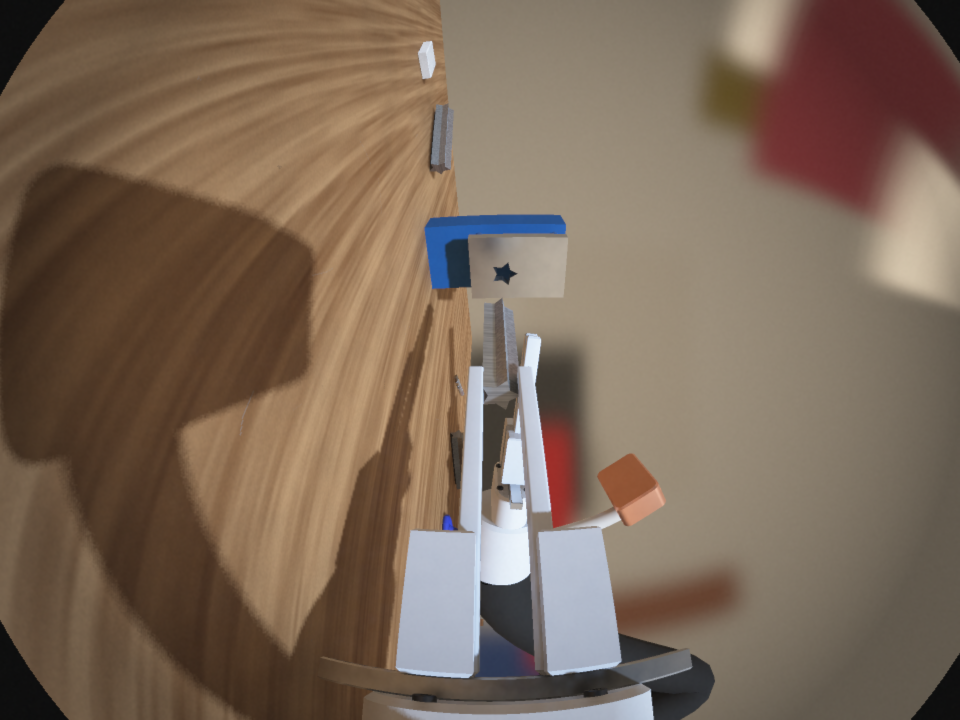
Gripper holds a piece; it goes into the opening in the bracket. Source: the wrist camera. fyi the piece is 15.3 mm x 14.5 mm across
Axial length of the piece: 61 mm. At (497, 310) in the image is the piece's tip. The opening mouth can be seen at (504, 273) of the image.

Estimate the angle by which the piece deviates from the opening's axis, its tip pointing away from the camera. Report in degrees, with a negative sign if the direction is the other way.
1
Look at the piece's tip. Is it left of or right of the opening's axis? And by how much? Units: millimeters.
Left, 4.2 mm
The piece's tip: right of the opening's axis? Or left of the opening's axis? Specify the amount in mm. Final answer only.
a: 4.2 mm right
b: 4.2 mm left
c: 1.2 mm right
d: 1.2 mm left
b
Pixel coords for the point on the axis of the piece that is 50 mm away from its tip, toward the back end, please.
(499, 376)
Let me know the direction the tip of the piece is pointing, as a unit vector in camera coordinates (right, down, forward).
[0.00, -0.62, 0.78]
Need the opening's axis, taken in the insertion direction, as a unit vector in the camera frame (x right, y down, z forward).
[0.02, -0.64, 0.77]
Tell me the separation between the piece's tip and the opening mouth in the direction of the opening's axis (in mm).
43.5 mm
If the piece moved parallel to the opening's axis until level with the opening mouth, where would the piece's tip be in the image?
(497, 273)
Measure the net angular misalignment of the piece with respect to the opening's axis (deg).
1°
